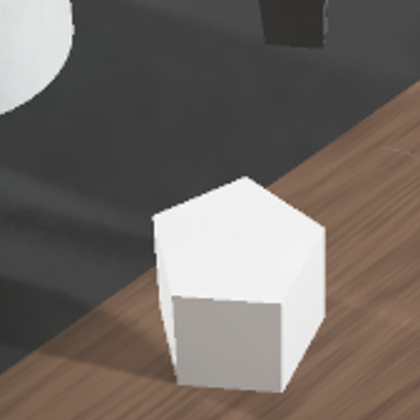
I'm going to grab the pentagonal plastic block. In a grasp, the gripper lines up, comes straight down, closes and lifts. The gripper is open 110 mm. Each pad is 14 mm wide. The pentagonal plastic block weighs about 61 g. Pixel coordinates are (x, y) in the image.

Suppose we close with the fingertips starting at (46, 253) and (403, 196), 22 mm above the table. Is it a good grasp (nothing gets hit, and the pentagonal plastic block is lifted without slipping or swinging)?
No
